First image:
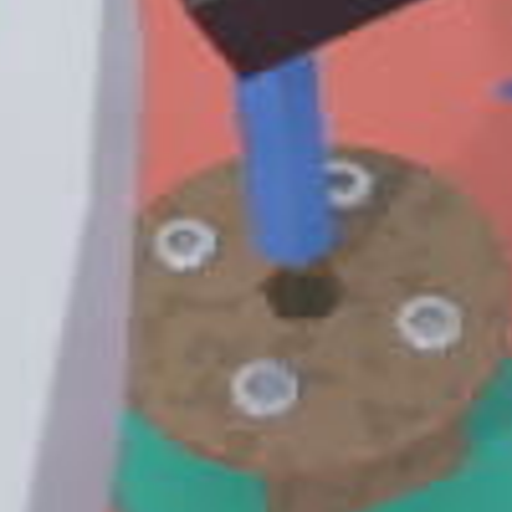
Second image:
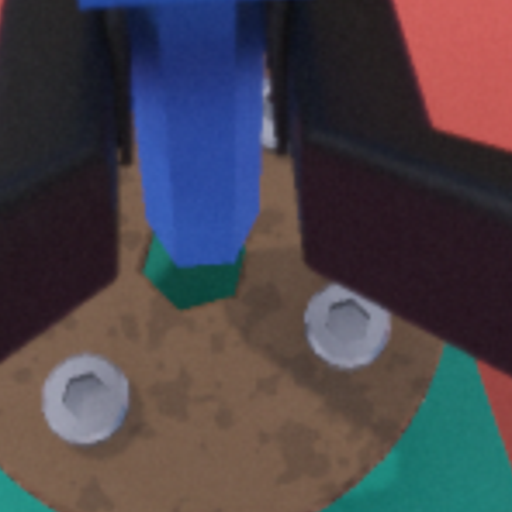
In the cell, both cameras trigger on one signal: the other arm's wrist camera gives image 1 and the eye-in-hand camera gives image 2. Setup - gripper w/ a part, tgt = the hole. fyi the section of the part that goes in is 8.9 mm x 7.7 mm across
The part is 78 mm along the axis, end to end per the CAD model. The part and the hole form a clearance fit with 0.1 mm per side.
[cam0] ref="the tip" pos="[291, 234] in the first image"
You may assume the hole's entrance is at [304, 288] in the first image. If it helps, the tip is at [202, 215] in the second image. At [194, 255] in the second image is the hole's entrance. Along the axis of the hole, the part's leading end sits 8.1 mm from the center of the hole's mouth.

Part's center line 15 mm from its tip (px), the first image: [280, 134]
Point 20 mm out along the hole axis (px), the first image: [291, 161]
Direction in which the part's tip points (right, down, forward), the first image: [0.08, 0.80, 0.59]
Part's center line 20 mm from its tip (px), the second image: [199, 125]
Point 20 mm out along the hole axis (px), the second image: [188, 174]
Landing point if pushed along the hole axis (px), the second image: [204, 246]
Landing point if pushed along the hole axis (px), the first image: [297, 283]
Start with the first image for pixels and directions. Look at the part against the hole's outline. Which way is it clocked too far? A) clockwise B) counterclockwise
A
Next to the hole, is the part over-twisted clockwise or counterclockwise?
clockwise
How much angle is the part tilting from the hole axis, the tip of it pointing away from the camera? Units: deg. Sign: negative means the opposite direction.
0
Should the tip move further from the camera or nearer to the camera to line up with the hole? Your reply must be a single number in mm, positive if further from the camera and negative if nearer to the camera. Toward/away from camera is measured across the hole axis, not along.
-0.8
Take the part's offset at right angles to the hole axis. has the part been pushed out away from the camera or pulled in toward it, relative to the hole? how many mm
pushed out away from the camera, 0.8 mm
